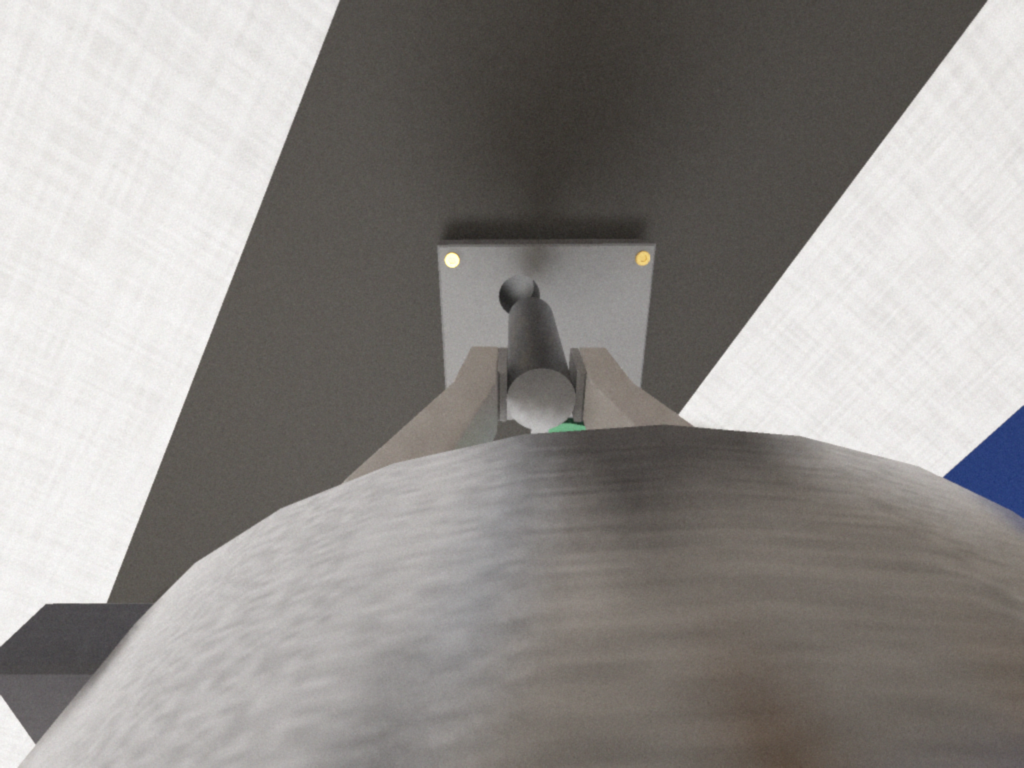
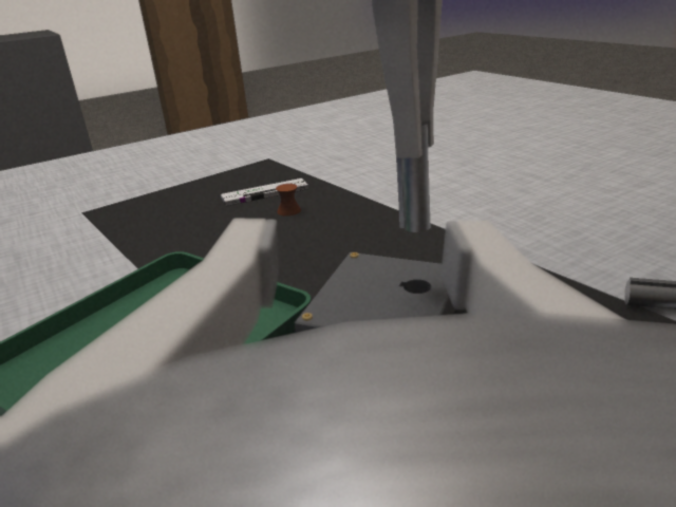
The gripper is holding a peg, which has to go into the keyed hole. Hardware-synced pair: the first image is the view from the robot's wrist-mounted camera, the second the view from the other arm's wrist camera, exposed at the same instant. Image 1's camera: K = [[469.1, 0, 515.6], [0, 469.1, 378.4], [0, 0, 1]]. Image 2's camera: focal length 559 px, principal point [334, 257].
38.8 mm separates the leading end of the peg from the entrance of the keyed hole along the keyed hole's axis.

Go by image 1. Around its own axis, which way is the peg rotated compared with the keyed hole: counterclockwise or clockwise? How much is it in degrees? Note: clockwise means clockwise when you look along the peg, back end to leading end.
0 degrees

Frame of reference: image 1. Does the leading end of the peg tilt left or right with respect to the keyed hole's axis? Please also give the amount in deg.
Right, 5 degrees

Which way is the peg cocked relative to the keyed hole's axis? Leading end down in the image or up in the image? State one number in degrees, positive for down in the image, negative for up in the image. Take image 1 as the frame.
-3
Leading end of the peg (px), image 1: [530, 319]
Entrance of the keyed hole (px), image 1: [519, 296]
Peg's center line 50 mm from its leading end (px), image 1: [539, 385]
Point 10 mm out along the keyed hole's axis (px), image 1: [521, 301]
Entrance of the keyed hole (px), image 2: [417, 286]
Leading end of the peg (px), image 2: [417, 227]
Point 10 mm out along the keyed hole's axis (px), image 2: [417, 271]
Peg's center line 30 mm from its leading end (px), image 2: [415, 175]
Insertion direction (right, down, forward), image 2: [0.07, 0.88, 0.47]
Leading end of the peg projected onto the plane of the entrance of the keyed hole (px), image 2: [417, 286]
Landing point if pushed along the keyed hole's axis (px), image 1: [519, 295]
